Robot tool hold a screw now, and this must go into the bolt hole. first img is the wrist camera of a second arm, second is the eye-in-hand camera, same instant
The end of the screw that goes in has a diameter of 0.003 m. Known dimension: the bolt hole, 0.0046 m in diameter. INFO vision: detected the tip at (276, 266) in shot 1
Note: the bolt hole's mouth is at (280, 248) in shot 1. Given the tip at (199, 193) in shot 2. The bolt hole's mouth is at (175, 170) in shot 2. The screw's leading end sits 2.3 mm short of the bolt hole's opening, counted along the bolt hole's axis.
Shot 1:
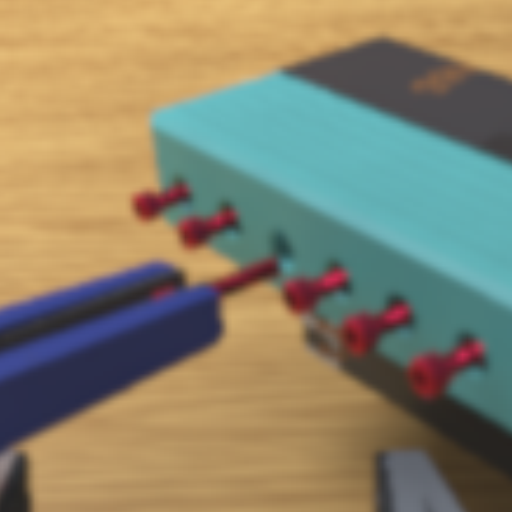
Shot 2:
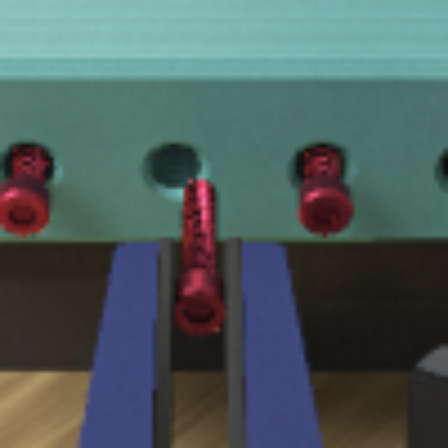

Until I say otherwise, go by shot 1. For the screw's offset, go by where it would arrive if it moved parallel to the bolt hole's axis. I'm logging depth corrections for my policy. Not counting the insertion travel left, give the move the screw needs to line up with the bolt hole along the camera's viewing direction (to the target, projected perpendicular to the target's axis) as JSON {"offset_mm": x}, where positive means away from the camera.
{"offset_mm": 1}
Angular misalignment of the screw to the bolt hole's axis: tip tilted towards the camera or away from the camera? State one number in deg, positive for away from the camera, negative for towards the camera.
0.0
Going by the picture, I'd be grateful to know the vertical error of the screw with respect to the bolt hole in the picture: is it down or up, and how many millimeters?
Down, 2 mm
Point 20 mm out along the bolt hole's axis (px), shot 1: (150, 299)
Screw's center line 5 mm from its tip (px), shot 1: (244, 278)
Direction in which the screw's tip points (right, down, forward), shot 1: [0.82, -0.31, 0.49]
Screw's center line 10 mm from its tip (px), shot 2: (199, 256)
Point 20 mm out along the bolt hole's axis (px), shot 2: (172, 300)
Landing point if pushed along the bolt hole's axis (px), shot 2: (199, 179)
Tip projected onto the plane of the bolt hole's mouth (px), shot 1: (290, 260)
